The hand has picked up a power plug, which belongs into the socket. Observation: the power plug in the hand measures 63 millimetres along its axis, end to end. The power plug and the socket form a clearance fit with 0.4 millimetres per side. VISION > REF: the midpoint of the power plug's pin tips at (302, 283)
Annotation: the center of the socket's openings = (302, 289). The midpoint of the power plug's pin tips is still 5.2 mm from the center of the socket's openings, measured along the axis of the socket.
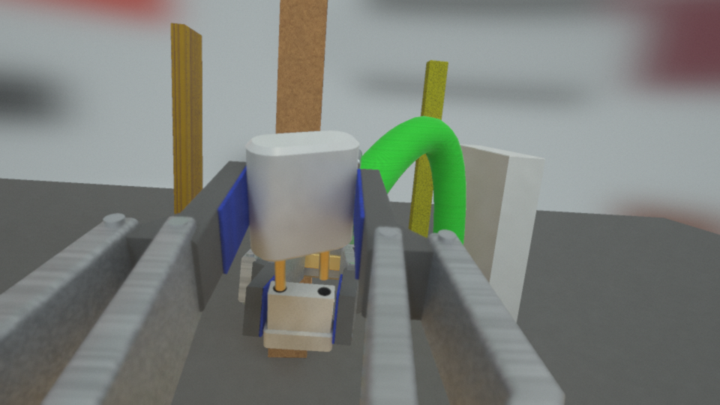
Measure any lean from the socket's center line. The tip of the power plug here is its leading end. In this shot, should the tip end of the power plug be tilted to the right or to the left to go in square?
It should be tilted to the left.
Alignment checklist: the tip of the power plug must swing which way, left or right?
left
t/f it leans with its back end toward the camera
false
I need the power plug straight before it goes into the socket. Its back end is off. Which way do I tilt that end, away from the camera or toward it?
Toward the camera.
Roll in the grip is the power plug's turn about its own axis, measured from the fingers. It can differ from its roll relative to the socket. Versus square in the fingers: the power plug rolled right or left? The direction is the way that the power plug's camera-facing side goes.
right
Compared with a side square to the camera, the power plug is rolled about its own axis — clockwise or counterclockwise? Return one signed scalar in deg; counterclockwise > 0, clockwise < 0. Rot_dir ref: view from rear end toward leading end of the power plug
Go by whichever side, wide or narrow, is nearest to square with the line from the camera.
20
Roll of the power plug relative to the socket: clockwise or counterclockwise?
counterclockwise
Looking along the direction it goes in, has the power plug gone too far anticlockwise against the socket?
Yes
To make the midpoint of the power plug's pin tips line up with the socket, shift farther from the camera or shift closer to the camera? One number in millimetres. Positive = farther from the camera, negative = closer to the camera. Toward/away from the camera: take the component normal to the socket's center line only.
2
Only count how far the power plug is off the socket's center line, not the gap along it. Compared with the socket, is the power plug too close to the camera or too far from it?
Too close
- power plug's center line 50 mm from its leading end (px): (304, 171)
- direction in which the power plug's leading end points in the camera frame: [-0.07, 0.90, 0.43]
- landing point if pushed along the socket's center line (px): (301, 292)
